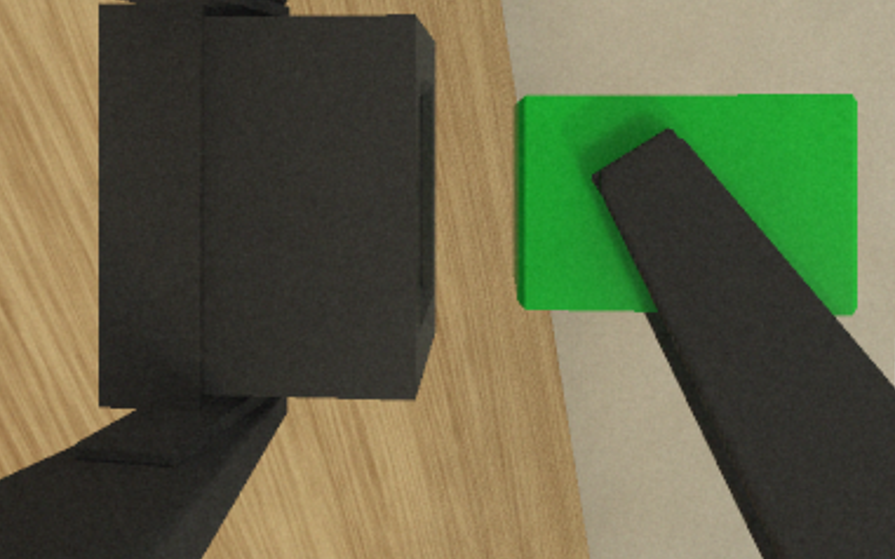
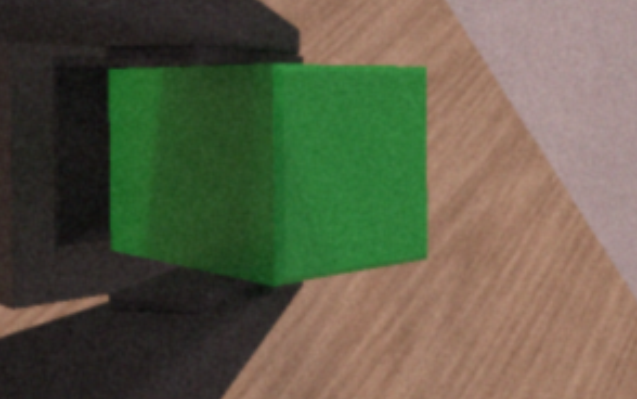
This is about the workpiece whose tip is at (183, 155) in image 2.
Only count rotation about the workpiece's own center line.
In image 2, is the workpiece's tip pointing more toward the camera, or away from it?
away
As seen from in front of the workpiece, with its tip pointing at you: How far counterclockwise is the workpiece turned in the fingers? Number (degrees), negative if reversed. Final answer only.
0
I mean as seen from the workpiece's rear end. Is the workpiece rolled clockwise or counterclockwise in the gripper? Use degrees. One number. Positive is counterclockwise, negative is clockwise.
0
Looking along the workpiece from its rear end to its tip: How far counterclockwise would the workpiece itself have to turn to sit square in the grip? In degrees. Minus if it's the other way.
0
